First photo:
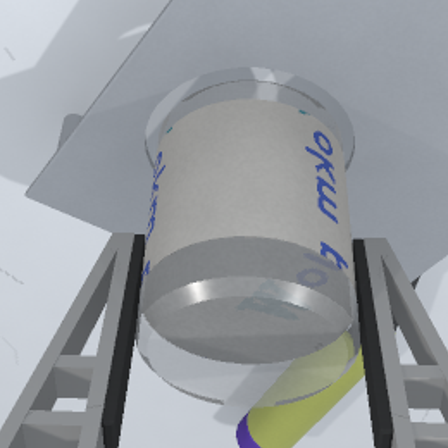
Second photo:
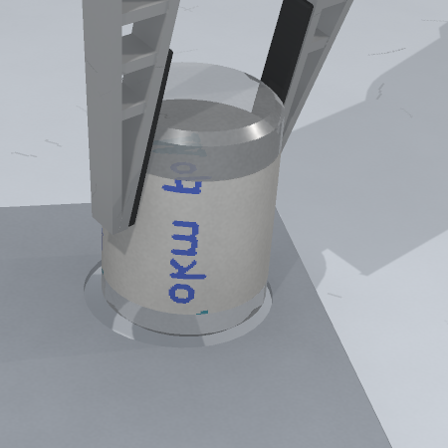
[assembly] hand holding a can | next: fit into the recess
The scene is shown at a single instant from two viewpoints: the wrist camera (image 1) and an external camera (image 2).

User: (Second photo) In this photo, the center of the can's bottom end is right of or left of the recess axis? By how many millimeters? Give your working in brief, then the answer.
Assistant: Leading end at [183, 293], recess at [178, 290]
Gap along the axis ≈ 0.2 mm
Pushed straight in, it lands at [183, 293]
Its miss has a component of 5.1 px right
Scale that way ≈ 4.68 px/mm
Offset = 5.1 / 4.68 = 1.1 mm
Answer: 1.1 mm right
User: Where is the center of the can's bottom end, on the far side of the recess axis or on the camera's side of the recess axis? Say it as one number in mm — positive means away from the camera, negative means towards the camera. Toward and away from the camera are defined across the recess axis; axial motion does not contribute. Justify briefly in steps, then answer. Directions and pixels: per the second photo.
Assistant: The second photo: leading end at [183, 293], recess at [178, 290]
The first photo: leading end at [249, 141], recess at [249, 146]
Let g be the gap along the axis, d the offset away from the second photo's camera, and s the offset to the right in the second photo
s ≈ 1.1 mm
In the second photo it looks -0.5 mm out along the axis: 0.82 g + 0.57 d = -0.5
In the first photo it looks 0.1 mm across the axis (right is positive): -0.72 d - 0.7 s = 0.1
Solving: g = 0.2 mm, d = -1.2 mm
Answer: -1.2
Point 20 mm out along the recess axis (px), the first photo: [248, 227]
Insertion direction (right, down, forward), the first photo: [0.05, -0.67, 0.74]
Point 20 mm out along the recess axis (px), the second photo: [183, 210]
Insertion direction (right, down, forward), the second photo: [-0.09, 0.84, 0.54]
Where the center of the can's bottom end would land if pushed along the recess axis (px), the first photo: [249, 140]
